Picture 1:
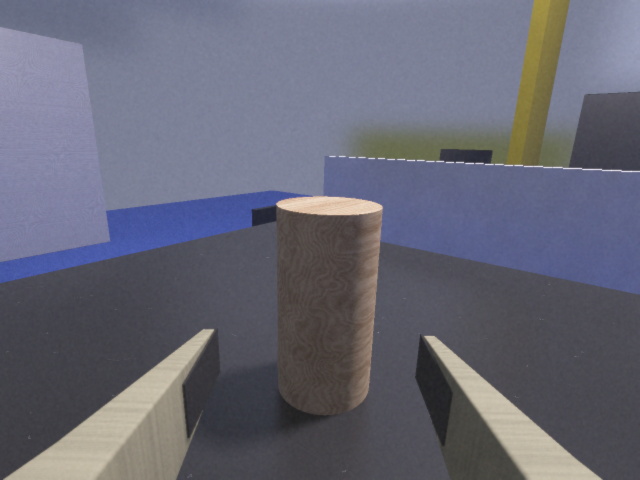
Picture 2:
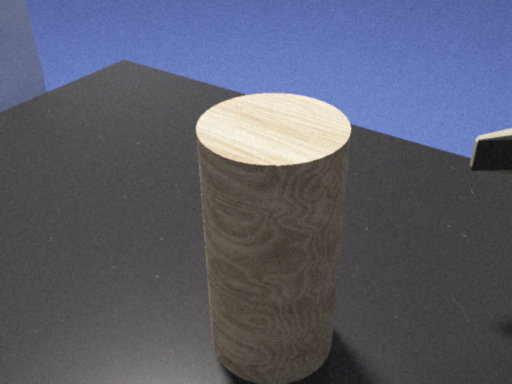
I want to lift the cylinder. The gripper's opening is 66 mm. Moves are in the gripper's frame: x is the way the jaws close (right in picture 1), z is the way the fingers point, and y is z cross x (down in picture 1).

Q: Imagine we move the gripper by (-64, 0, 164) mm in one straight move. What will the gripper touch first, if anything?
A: The cylinder

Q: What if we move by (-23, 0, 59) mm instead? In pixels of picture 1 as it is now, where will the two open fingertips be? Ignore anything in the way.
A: (208, 280) and (340, 284)

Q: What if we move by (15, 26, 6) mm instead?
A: (268, 403) and (446, 408)

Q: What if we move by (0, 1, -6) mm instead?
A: (213, 364) and (422, 370)

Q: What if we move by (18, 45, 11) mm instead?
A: (279, 434) and (444, 439)

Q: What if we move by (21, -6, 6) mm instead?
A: (282, 327) and (474, 332)

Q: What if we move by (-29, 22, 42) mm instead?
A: (186, 337) and (326, 341)

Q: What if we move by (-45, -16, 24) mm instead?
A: (118, 274) and (288, 279)

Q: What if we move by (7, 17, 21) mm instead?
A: (254, 356) and (416, 361)
